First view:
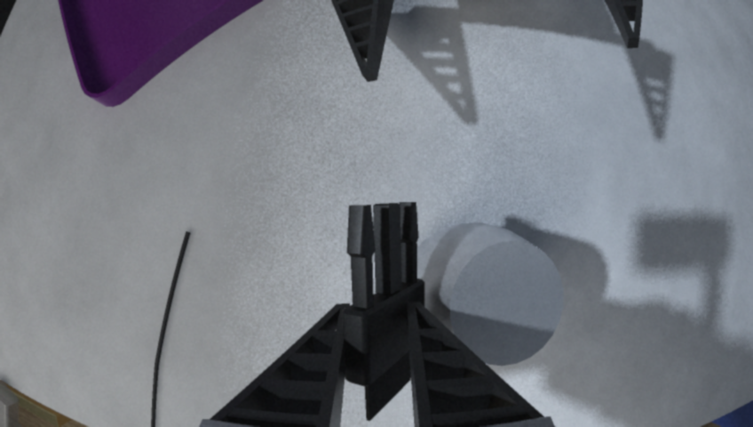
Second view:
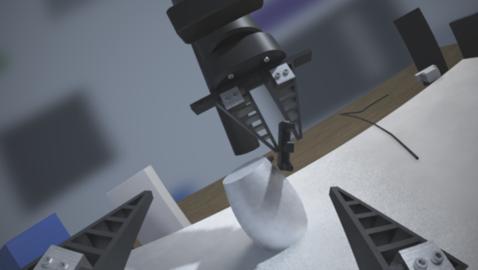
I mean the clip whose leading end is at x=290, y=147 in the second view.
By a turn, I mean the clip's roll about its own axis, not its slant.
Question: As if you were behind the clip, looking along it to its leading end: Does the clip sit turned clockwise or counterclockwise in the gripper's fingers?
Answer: Counterclockwise

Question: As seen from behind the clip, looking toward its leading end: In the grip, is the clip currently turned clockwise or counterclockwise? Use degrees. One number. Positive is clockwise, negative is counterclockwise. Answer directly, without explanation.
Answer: -28

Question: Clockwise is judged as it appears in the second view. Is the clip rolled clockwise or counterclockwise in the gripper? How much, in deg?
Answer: 28 deg clockwise
